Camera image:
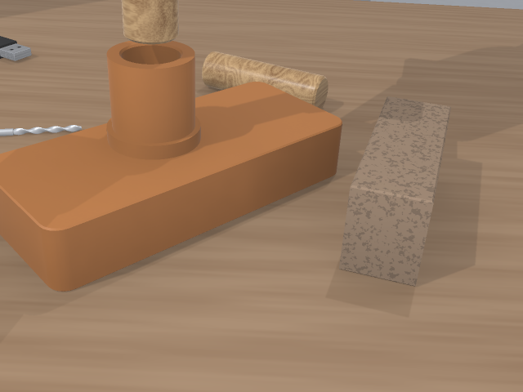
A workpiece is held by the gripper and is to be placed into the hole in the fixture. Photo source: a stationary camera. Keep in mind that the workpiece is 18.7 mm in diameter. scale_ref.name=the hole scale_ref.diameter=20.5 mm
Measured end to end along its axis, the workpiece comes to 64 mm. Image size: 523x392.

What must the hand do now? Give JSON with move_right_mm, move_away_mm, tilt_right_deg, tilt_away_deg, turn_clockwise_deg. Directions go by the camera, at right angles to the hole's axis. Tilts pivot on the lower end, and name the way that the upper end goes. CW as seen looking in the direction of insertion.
{"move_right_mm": -0.3, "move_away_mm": 0.1, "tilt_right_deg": 0, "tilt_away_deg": 0, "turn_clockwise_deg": 0}
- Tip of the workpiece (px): (151, 36)
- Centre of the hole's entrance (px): (151, 53)
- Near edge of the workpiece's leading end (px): (151, 44)
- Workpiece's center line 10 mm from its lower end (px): (150, 7)
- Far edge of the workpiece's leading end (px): (151, 28)
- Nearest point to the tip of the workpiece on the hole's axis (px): (150, 36)
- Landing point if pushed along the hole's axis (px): (152, 53)
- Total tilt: 0.0 degrees
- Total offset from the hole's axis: 0.3 mm
